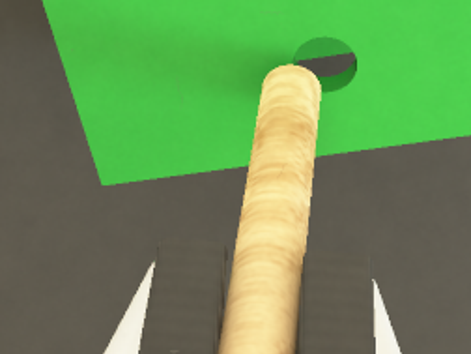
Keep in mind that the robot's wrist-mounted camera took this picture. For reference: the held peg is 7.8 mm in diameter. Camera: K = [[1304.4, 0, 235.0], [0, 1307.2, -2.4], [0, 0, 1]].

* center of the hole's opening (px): (324, 64)
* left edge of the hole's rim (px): (292, 63)
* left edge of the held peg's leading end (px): (262, 87)
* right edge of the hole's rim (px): (357, 66)
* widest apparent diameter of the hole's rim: 65 px
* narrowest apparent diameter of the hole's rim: 55 px
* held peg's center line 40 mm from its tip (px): (264, 298)
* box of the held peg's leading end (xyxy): [262, 64, 320, 113]
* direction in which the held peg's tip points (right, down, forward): [0.11, -0.49, 0.86]
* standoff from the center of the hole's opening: 2.2 mm
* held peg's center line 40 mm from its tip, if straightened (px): (279, 293)
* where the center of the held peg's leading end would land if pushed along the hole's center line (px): (292, 80)
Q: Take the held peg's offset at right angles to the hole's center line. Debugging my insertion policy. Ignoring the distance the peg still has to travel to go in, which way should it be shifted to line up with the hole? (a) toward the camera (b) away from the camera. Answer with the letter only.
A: a
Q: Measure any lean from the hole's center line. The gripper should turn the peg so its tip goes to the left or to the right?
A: So the tip goes to the left.
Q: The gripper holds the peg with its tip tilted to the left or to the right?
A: The tip is tilted to the right.
